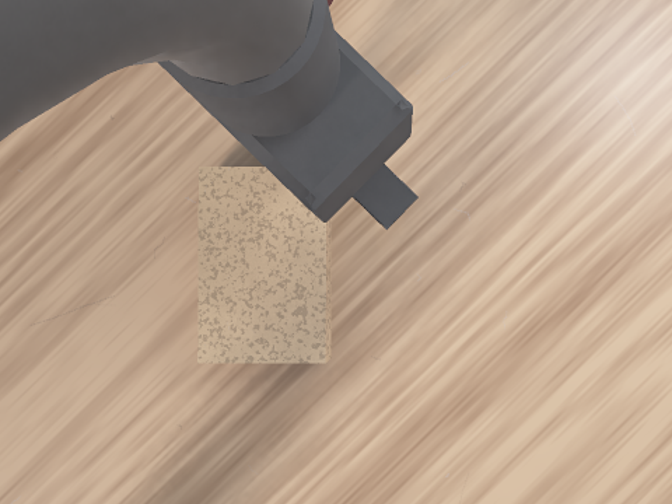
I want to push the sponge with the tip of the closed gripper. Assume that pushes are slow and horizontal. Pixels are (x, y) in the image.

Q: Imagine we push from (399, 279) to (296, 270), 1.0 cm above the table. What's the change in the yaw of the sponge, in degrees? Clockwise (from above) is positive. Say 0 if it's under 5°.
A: 0
